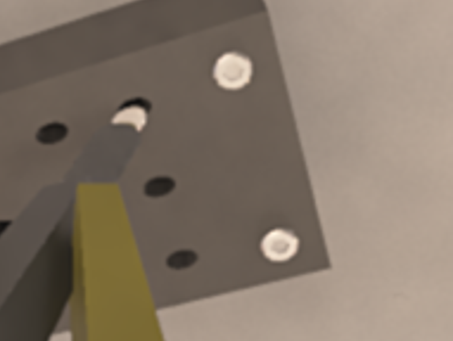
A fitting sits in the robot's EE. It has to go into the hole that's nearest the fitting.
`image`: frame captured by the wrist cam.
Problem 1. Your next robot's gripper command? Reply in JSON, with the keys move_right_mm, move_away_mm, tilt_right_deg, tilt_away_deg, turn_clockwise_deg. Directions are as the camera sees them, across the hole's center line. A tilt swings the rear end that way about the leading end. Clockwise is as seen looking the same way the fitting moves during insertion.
{"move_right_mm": 0.2, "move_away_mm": 0.9, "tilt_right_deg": 13, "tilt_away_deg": -5, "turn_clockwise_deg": 3}
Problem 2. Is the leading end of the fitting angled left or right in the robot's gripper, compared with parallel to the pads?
right
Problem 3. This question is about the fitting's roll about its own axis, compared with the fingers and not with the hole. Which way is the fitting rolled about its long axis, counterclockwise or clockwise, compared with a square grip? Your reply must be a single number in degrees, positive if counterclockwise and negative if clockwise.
24.3
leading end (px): [132, 115]
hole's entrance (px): [134, 109]
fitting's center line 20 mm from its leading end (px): [82, 191]
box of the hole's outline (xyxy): [117, 97, 151, 120]
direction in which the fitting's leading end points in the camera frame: [0.35, -0.50, 0.79]
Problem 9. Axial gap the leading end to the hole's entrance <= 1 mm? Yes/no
no
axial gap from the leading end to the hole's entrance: 5.2 mm
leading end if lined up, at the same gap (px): [133, 123]
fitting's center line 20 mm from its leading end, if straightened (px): [128, 181]
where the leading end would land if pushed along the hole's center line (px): [133, 102]
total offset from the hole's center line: 0.9 mm
